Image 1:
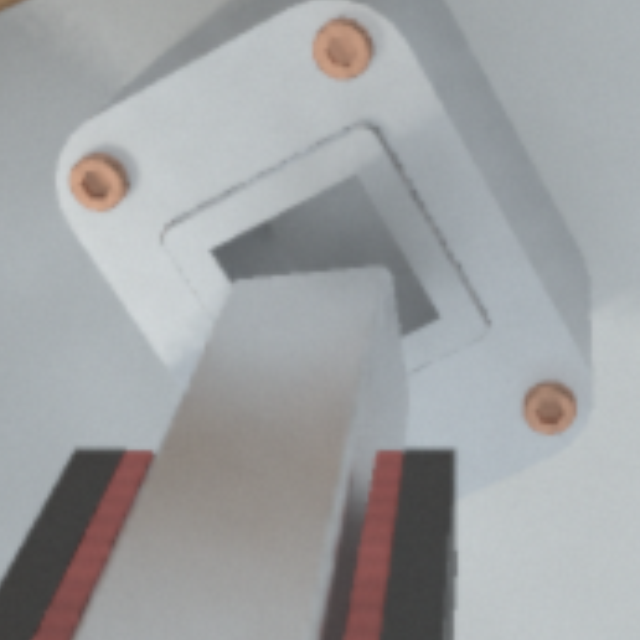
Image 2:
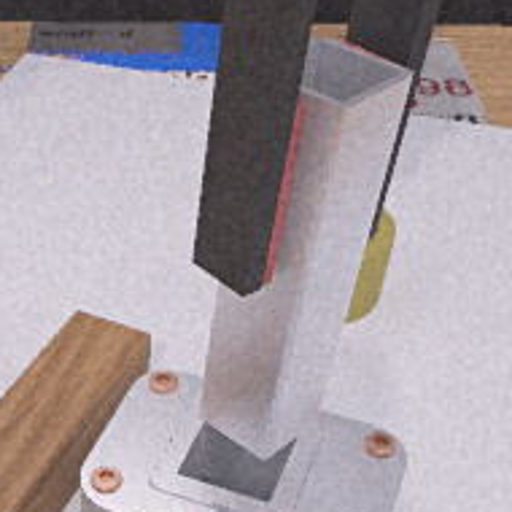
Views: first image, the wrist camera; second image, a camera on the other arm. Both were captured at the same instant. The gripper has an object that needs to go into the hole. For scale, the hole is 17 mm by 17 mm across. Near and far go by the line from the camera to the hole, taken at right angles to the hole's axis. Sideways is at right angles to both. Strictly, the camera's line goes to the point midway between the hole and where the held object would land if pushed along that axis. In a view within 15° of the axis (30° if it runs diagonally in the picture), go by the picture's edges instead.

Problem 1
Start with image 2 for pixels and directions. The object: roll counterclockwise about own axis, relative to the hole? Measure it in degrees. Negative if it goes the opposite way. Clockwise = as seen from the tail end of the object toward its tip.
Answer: -22

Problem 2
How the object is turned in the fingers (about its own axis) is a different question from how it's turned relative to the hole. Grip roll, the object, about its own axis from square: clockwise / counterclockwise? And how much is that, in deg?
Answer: 6° counterclockwise

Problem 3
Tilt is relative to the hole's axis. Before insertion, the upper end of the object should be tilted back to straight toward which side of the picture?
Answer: Left

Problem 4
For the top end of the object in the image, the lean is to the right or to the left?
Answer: right

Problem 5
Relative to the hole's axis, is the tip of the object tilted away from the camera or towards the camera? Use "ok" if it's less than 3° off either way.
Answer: ok

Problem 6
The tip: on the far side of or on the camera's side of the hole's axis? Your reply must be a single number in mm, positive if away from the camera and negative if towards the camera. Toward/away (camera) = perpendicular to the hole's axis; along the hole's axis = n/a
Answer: -0.5
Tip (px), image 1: (322, 347)
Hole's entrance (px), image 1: (326, 284)
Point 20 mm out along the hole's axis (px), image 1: (293, 366)
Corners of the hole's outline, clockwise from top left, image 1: (208, 250), (355, 173), (441, 318), (298, 388)
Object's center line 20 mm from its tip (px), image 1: (294, 446)
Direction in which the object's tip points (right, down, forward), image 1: [0.00, -0.43, 0.90]
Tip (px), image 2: (257, 416)
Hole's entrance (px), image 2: (237, 456)
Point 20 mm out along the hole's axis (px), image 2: (250, 371)
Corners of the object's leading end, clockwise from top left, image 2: (195, 414), (251, 375), (320, 418), (264, 461)
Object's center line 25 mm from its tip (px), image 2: (283, 295)
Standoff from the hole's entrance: 10.8 mm
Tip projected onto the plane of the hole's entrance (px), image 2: (250, 460)
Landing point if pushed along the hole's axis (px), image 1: (337, 304)

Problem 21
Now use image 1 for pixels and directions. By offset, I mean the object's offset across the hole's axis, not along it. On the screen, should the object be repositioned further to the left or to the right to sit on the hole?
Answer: It should be repositioned further to the left.

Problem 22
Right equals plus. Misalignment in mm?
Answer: 1.8 mm
